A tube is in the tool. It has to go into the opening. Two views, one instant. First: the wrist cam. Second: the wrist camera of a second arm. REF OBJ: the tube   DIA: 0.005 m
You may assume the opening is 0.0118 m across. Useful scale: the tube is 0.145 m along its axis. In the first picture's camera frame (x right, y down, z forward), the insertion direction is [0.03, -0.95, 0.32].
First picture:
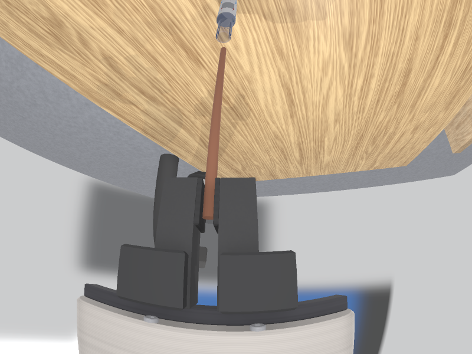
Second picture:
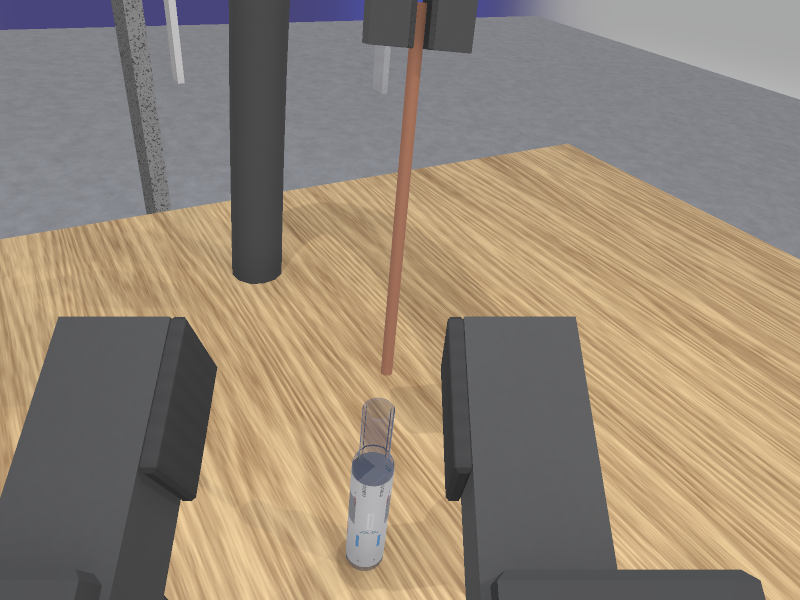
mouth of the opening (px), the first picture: (223, 37)
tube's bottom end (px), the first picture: (223, 49)
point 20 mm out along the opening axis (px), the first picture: (221, 47)
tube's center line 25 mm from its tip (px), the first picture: (222, 61)
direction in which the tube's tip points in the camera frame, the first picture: [0.00, -0.87, 0.50]
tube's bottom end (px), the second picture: (386, 372)
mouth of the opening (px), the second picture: (378, 409)
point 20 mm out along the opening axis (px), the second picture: (382, 376)
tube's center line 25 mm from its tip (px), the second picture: (391, 321)
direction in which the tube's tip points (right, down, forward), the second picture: [-0.09, 0.91, 0.40]
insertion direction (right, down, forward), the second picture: [-0.09, 0.81, 0.57]
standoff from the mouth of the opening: 23 mm
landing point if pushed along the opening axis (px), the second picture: (382, 409)
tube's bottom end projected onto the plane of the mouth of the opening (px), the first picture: (225, 37)

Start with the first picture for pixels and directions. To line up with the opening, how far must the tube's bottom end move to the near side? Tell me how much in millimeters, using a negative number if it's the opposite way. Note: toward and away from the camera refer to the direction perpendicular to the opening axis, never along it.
0

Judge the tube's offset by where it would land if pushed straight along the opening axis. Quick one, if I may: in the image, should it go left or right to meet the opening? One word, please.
left

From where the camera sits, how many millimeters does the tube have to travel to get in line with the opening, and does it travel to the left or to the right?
2 mm, to the left

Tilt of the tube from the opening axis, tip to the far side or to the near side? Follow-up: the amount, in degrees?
11 degrees to the far side

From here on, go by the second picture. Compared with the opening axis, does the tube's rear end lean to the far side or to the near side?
far side
